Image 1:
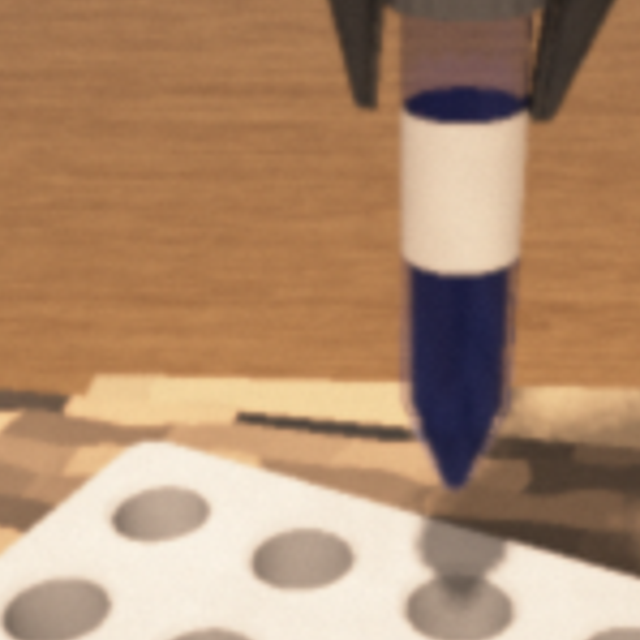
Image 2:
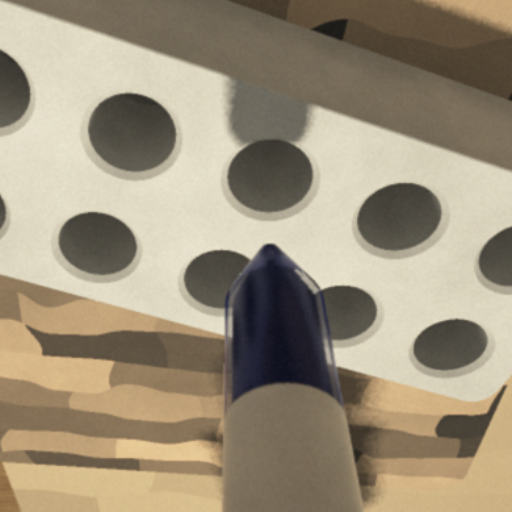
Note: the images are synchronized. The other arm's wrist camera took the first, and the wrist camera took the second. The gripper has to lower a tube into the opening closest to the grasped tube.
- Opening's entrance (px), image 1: [459, 602]
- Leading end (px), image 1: [454, 484]
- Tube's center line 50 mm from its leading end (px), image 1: [460, 270]
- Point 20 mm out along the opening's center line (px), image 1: [461, 536]
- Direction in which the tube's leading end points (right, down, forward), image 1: [0.02, 0.79, 0.61]
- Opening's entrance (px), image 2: [270, 180]
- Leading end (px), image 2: [269, 252]
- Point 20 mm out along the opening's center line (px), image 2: [273, 218]
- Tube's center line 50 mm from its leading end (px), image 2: [283, 407]
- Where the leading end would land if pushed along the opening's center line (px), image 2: [264, 181]
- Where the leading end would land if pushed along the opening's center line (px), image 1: [451, 602]

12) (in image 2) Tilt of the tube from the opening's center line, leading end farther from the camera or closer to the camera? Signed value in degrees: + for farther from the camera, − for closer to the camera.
2

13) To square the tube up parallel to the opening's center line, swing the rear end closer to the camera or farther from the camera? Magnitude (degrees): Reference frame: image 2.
Farther, 2°

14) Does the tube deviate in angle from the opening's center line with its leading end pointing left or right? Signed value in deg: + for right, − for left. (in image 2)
0
